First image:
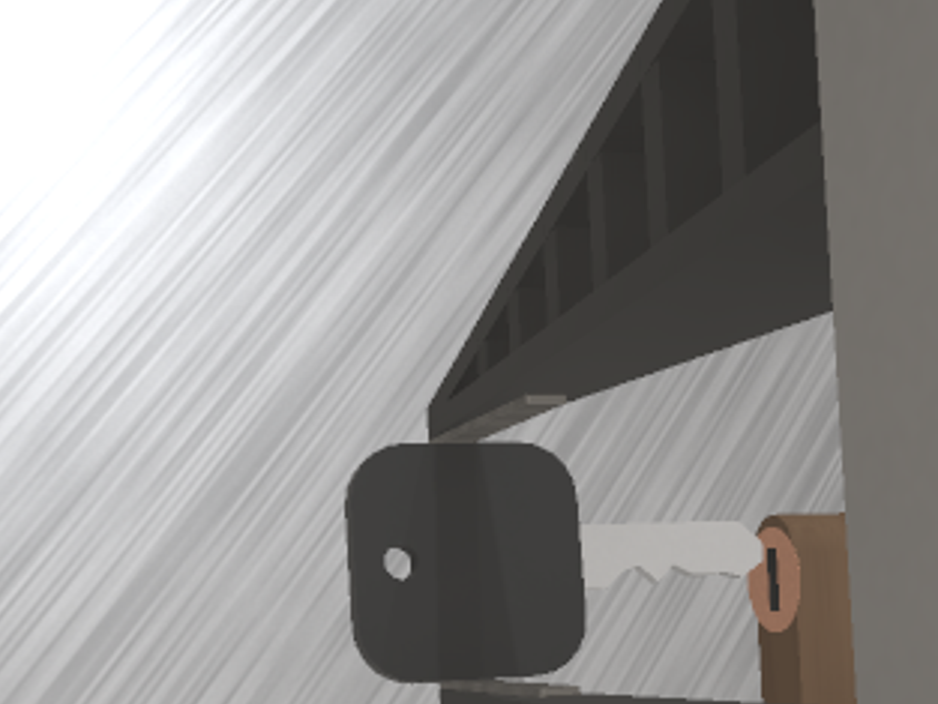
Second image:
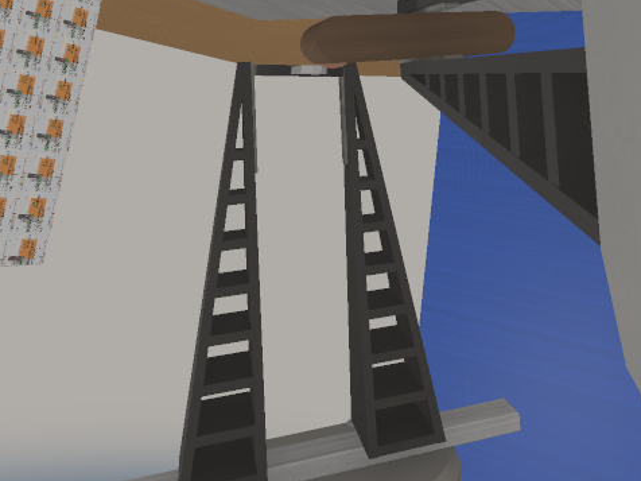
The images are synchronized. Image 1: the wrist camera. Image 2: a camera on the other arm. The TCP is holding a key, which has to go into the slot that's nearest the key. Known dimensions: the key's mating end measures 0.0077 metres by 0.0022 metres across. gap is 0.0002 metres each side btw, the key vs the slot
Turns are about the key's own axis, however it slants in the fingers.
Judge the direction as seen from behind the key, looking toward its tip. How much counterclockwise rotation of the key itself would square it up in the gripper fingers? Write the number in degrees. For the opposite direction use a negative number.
-4
